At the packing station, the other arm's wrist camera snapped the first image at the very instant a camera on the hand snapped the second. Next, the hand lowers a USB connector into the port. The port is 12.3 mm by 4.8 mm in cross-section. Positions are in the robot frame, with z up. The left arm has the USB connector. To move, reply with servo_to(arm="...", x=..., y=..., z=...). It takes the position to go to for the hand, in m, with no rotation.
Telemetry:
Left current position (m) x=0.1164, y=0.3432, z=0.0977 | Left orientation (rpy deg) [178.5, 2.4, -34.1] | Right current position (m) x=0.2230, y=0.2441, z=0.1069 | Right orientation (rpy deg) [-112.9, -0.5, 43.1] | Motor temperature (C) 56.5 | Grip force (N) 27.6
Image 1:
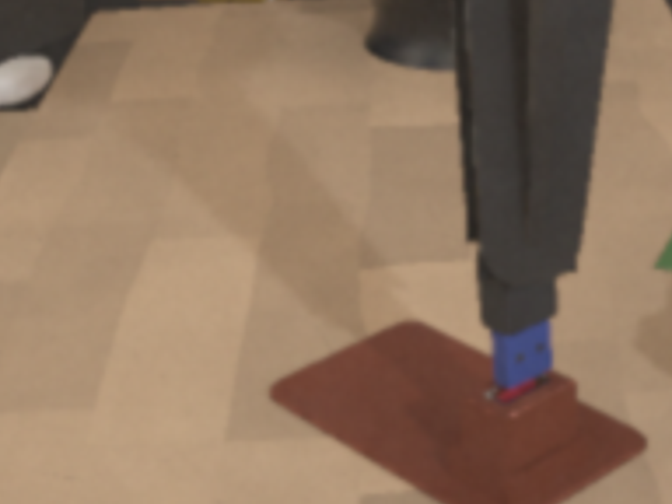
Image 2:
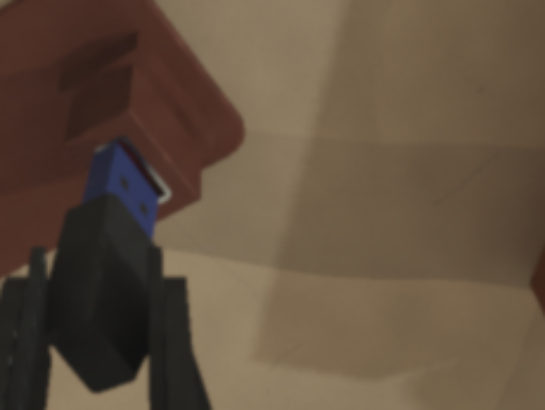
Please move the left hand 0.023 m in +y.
servo_to(arm="left", x=0.1164, y=0.3662, z=0.0977)
